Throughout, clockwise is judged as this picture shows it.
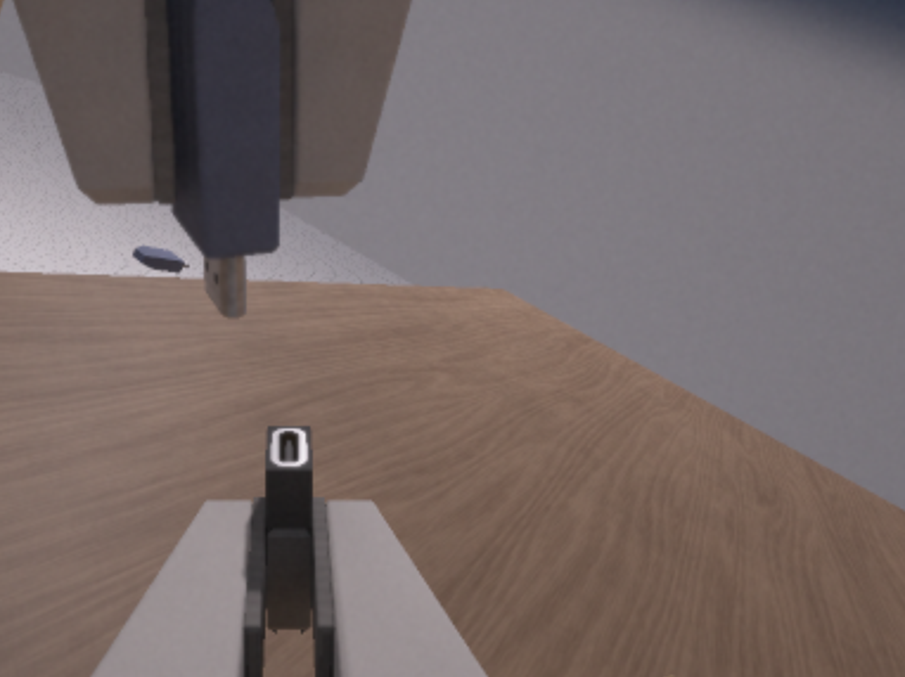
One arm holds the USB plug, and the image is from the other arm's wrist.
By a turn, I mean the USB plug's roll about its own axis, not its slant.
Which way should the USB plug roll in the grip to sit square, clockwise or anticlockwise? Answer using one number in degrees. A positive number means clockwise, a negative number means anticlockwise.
9
